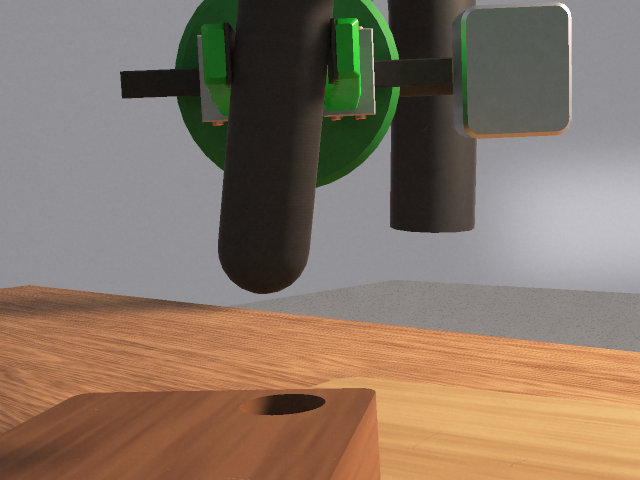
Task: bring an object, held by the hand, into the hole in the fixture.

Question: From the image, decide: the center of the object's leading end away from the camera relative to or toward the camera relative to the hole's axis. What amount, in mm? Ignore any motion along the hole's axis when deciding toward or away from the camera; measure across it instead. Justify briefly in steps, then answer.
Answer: Tip at [259, 292], hole at [282, 404]
Gap along the axis ≈ 30.0 mm
Pushed straight in, it lands at [268, 425]
Its miss has a component of 20.5 px toward the camera
Scale that way ≈ 1.06 px/mm
Offset = 20.5 / 1.06 = 19.3 mm
Answer: 19.3 mm toward
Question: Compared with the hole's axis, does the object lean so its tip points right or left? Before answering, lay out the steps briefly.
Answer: Tip at [259, 292]
50 mm back along its center line: [280, 63]
If it were straight, that would be at [245, 64]
The difference has a component of 35.1 px right
At about 4.64 px/mm, that's 35.1 / 4.64 = 7.6 mm
Its rear end leans asin(7.6 / 50) = 9° that way, so its tip points left
Answer: left
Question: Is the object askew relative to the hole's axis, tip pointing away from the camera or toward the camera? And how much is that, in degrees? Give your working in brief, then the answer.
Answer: If it were straight, the object would be seen about 84° from end-on
It's seen about 79° from end-on
Its rear end leans 84 - 79 = 5° toward the camera, so its tip points away from the camera
Answer: 5 degrees away
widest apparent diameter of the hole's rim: 86 px
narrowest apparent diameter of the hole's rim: 20 px
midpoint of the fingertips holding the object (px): [280, 50]
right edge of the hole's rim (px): [325, 400]
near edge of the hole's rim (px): [283, 414]
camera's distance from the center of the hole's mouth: 22.6 cm
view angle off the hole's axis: 77 degrees
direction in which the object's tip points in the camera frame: [-0.10, 0.99, 0.13]
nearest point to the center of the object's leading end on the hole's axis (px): [274, 282]
